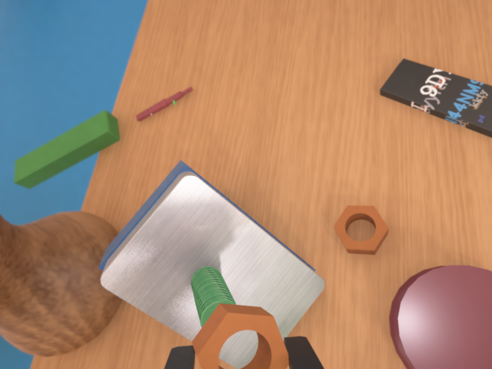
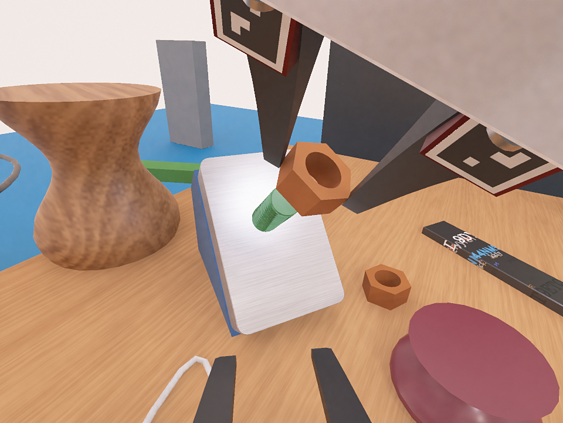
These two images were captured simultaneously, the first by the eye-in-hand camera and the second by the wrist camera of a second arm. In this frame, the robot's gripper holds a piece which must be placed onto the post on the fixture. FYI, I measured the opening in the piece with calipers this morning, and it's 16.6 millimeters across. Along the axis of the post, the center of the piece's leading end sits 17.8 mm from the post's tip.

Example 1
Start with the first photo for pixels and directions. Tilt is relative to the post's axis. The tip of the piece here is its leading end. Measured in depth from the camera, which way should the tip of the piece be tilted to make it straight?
Toward the camera
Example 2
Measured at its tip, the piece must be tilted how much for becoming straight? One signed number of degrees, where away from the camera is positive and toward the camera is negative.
-15°
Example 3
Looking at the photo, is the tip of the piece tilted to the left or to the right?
To the left.
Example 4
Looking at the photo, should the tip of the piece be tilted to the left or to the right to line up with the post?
To the right.
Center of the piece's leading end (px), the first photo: (234, 344)
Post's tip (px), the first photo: (220, 319)
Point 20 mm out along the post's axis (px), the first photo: (232, 351)
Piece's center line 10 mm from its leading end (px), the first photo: (242, 354)
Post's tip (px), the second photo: (286, 200)
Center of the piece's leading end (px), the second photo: (305, 187)
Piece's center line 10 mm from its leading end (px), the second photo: (318, 174)
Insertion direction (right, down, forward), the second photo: [-0.34, 0.27, 0.90]
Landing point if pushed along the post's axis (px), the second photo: (289, 200)
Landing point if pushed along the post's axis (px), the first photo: (224, 316)
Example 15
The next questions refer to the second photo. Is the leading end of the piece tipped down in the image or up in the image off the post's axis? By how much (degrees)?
Down, 13°
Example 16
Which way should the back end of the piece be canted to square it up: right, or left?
It should be canted left.
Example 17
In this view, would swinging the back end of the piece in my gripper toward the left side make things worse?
No
